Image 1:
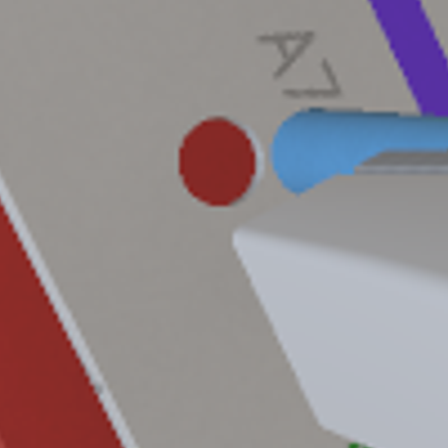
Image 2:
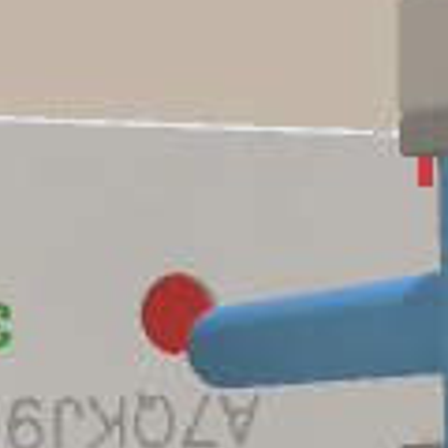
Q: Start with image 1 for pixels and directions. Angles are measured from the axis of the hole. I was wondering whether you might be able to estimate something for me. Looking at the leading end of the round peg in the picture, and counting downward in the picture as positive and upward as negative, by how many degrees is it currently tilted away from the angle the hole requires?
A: -4°
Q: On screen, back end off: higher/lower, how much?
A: Lower, 4°
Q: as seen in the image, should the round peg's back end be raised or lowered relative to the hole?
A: it should be raised.
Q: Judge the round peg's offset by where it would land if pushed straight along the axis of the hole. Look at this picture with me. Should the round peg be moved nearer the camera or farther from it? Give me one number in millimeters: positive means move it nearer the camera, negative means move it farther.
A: +2.5 mm
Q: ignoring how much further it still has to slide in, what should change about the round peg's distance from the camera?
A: make it closer
